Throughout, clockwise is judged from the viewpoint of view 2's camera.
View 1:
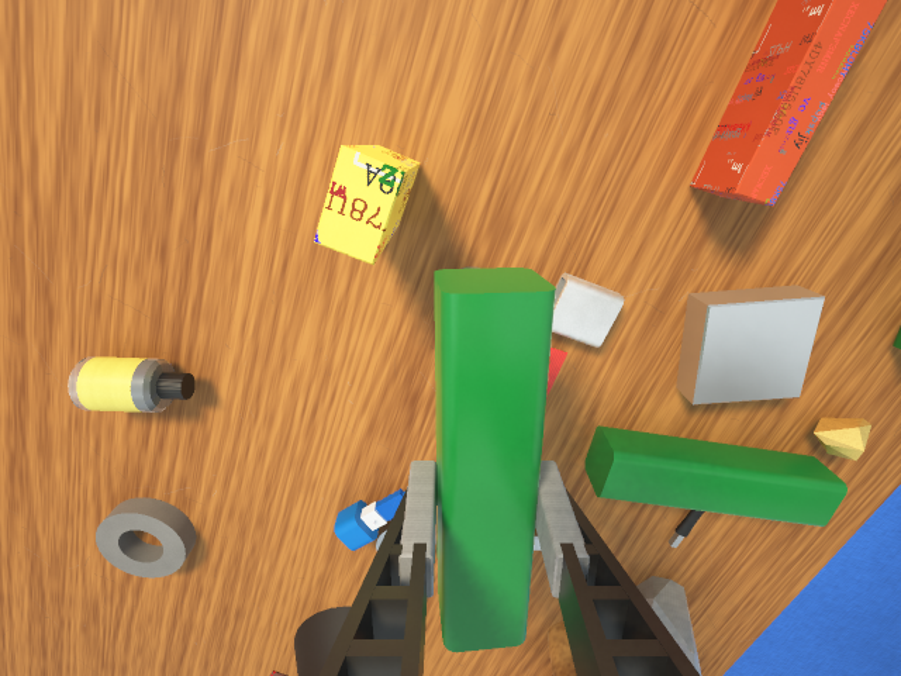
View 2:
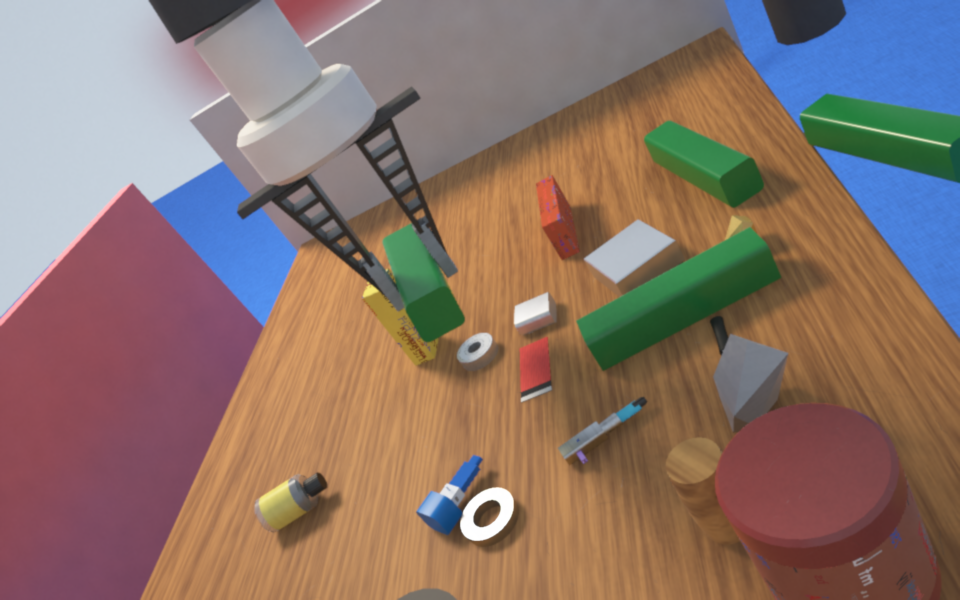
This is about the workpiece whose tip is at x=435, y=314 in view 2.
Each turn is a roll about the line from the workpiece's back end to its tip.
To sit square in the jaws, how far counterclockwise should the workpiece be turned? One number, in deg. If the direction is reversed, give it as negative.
6

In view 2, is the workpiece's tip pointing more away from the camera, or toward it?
Toward

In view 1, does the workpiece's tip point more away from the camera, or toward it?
Away

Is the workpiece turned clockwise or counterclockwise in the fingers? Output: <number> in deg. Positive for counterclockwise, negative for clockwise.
-6
